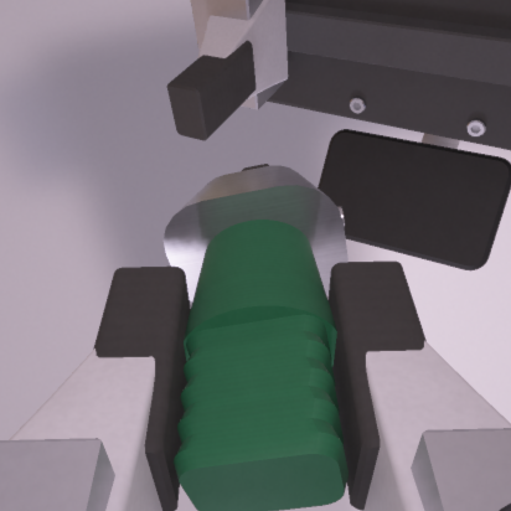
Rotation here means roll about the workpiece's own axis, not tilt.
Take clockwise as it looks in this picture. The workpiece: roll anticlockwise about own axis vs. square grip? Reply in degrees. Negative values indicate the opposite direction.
11.1
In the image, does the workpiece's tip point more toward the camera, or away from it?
Away
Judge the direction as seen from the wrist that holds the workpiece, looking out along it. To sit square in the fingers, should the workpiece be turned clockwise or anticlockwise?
Clockwise
